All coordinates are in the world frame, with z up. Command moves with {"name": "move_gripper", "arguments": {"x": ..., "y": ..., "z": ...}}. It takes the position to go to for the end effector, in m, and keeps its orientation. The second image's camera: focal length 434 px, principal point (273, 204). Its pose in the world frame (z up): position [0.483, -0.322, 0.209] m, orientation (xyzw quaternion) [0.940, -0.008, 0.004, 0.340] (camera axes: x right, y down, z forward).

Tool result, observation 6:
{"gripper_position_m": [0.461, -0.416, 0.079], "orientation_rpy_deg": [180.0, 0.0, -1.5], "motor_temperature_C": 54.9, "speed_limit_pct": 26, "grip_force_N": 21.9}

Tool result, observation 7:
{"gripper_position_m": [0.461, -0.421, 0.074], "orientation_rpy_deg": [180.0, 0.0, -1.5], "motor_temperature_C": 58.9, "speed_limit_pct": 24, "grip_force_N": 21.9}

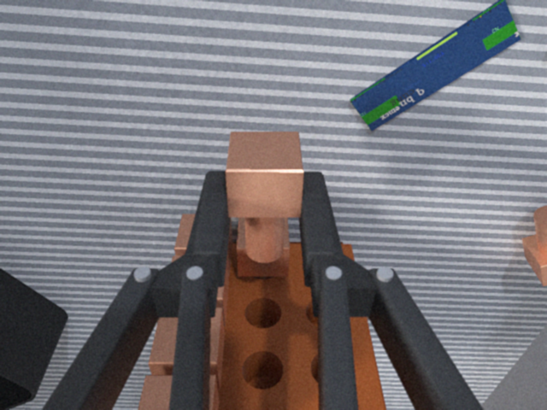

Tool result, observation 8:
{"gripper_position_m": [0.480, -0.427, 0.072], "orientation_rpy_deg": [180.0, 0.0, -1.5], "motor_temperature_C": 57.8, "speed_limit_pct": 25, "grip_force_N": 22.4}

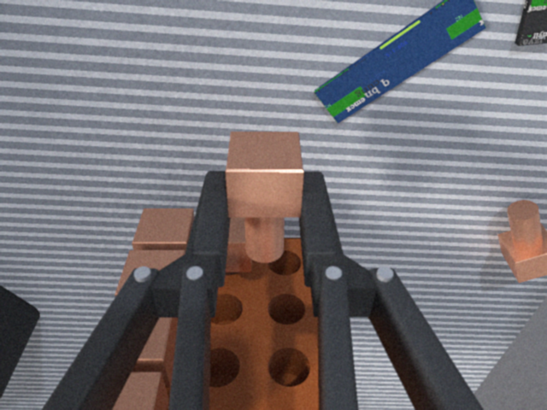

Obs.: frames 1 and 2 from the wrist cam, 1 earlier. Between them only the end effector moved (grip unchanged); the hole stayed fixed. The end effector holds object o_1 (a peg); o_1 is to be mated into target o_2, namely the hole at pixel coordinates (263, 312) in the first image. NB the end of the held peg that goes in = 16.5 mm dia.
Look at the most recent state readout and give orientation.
[180.0, 0.0, -1.5]
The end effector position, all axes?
[0.480, -0.427, 0.072]
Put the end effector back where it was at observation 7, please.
{"name": "move_gripper", "arguments": {"x": 0.461, "y": -0.421, "z": 0.074}}
